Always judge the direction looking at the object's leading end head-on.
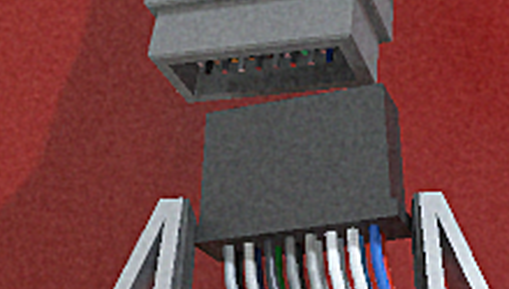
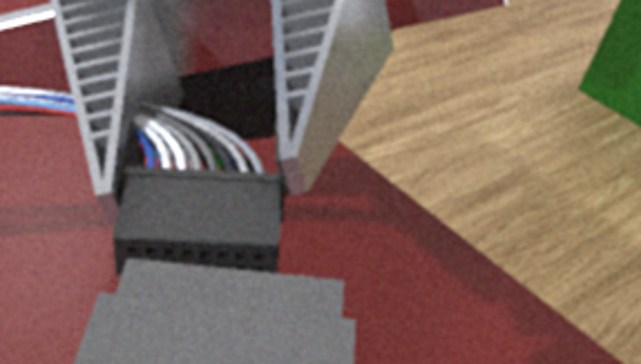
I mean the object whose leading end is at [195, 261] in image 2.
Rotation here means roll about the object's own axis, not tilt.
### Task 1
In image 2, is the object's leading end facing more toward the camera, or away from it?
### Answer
toward
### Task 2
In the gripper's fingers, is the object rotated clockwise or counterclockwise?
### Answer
clockwise
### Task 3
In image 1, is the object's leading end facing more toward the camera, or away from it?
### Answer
away
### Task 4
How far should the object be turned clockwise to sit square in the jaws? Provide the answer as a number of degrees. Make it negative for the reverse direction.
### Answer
-16.8
